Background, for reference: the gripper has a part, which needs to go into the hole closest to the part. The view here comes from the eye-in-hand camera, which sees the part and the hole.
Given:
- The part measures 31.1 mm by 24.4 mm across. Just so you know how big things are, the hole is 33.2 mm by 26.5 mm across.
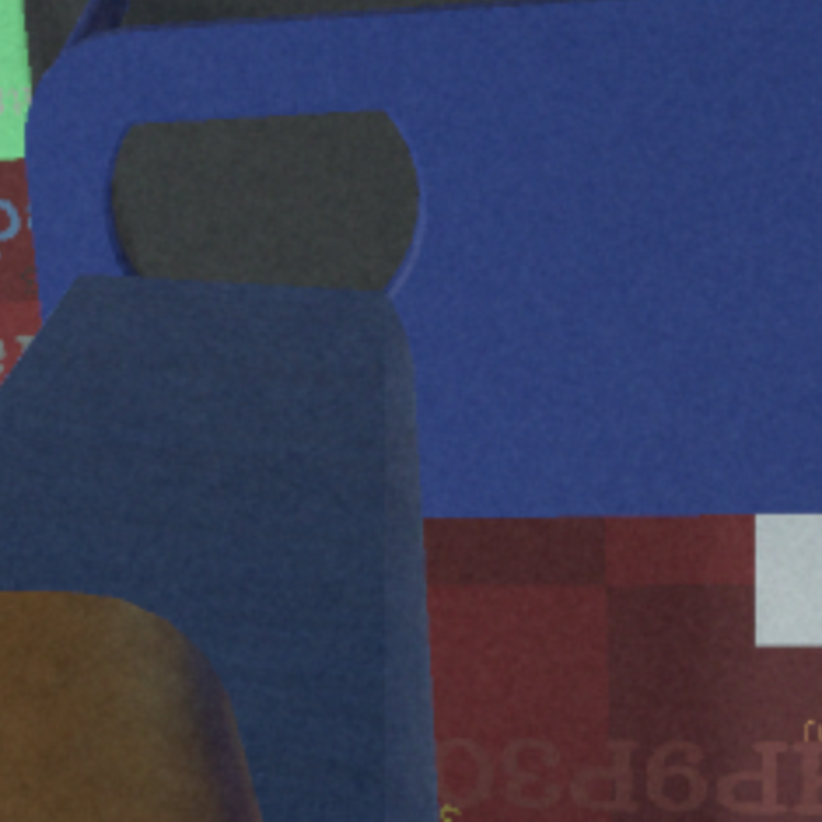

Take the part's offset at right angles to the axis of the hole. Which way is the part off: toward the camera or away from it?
Away from the camera, 1.2 mm.
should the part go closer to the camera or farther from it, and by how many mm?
closer to the camera, 1.2 mm
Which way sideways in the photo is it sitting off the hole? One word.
left
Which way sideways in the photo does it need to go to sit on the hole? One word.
right
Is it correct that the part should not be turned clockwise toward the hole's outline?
Yes
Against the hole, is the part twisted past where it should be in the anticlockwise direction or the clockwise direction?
clockwise
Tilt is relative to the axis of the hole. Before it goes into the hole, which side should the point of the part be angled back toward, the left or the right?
It should be angled back toward the left.
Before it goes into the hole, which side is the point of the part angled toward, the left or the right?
It's angled toward the right.
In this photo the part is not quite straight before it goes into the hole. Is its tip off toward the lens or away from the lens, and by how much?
Away from the lens, 6.5°
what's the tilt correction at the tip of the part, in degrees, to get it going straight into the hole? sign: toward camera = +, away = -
+6.5°
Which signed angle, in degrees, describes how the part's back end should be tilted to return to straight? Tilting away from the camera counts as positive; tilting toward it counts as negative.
+6.5°
